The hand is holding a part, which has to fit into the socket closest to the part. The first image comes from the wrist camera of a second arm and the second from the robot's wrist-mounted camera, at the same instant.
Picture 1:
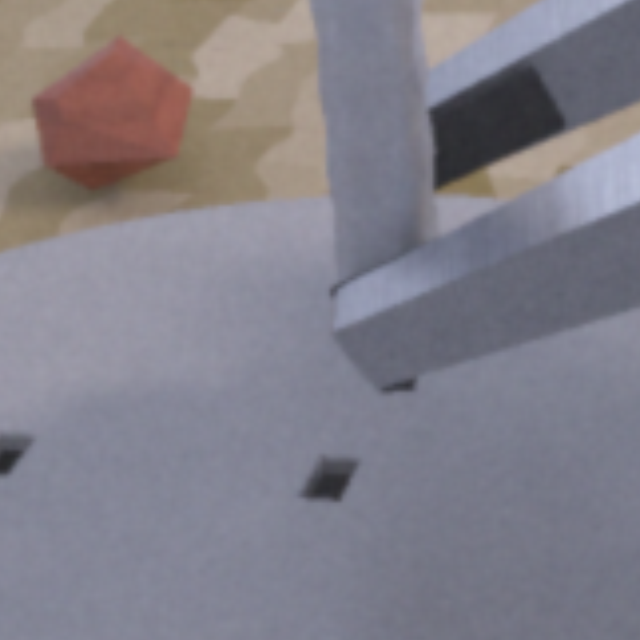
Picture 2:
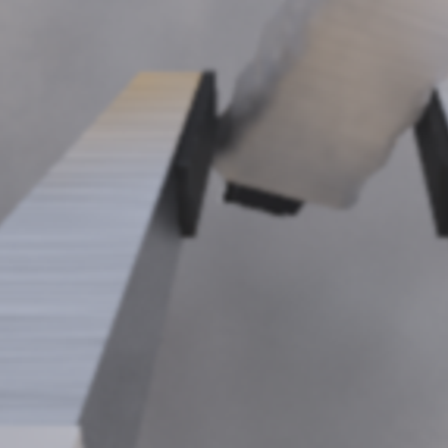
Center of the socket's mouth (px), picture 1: [330, 477]
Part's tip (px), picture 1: [400, 382]
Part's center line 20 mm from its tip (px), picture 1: [384, 197]
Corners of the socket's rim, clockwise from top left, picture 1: [320, 456], [359, 459], [339, 499], [300, 496]
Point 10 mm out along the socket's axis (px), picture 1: [320, 400]
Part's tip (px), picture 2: [264, 196]
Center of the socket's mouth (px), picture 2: [255, 194]
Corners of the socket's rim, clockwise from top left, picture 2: [228, 173], [290, 189], [283, 216], [220, 199]
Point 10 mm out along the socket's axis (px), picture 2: [265, 149]
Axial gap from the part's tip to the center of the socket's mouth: 12.1 mm
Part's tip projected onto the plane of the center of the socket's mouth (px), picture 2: [252, 250]
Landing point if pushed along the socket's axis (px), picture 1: [408, 475]
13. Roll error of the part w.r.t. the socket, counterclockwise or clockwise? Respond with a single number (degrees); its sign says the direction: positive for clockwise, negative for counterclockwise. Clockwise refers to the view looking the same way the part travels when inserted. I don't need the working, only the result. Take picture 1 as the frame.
-10
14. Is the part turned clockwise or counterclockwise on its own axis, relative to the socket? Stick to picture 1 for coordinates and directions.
Counterclockwise
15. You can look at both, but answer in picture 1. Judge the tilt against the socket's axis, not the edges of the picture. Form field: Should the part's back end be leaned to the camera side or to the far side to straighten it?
The back end should be leaned 13° to the camera side.
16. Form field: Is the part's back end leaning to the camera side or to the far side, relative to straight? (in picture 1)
The back end leans 13° to the far side.
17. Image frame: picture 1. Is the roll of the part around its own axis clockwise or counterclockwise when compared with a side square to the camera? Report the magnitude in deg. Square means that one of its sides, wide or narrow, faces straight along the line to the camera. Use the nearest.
6° clockwise
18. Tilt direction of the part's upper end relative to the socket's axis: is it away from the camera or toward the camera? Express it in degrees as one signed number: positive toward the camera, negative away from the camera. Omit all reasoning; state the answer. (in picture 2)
-3
